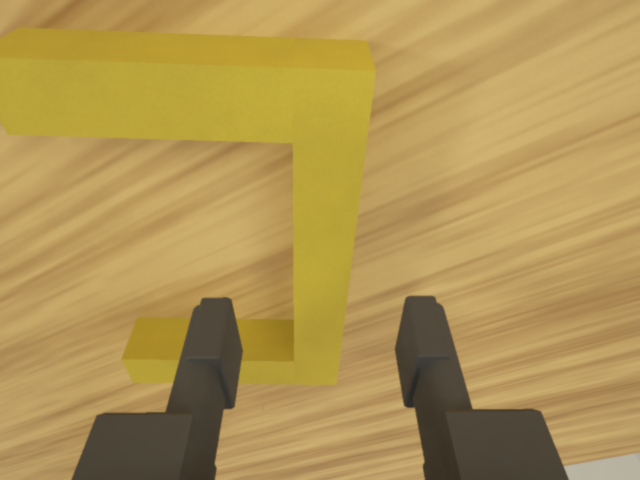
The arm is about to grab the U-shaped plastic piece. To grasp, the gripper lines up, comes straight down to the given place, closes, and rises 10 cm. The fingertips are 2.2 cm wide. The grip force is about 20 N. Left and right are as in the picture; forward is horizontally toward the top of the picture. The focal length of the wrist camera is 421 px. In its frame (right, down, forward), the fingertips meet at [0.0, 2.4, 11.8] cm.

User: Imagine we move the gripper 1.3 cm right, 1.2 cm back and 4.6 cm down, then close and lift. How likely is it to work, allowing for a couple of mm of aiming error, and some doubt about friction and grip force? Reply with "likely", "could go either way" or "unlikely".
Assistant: could go either way
